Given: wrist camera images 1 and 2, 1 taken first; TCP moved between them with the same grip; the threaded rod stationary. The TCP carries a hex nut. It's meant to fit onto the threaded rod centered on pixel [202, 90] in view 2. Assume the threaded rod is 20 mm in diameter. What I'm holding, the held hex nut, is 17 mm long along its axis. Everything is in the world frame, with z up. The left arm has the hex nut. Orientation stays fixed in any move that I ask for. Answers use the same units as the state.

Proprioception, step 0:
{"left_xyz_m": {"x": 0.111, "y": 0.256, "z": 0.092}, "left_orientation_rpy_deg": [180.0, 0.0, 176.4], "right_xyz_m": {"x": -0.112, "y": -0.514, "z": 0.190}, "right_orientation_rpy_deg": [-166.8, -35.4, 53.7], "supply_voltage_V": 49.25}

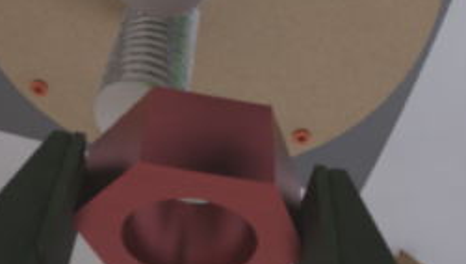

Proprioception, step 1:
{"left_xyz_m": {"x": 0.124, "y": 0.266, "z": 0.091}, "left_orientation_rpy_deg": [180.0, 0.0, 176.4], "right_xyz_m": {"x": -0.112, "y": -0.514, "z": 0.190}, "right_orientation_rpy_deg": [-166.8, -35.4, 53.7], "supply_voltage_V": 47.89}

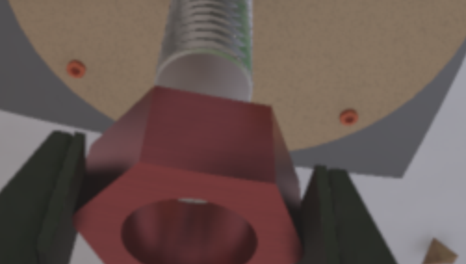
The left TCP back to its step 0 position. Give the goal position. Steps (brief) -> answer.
Now at {"x": 0.124, "y": 0.266, "z": 0.091}
Move by {"x": -0.013, "y": -0.010, "z": 0.001}
x: 0.124 - 0.013 = 0.111
y: 0.266 - 0.010 = 0.256
z: 0.091 + 0.001 = 0.092
Final answer: {"x": 0.111, "y": 0.256, "z": 0.092}

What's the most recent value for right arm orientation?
[-166.8, -35.4, 53.7]

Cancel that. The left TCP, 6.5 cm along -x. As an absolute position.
{"x": 0.059, "y": 0.266, "z": 0.091}

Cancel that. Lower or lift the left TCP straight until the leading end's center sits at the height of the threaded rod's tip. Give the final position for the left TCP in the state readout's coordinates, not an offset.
{"x": 0.124, "y": 0.266, "z": 0.074}
